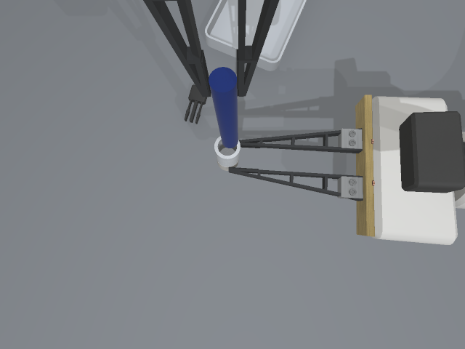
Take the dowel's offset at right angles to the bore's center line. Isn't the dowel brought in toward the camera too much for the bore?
No

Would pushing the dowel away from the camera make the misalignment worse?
Yes

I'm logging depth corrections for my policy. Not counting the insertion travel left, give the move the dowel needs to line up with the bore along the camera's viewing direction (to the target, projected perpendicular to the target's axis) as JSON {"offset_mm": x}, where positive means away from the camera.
{"offset_mm": -3}

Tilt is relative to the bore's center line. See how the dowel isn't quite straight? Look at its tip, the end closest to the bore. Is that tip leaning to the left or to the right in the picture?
Right

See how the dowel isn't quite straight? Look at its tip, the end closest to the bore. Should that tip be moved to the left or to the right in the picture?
Left

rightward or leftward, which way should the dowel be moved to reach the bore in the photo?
leftward

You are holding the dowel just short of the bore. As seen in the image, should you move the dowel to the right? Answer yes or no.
No

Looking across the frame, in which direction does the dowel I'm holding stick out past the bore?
To the right.
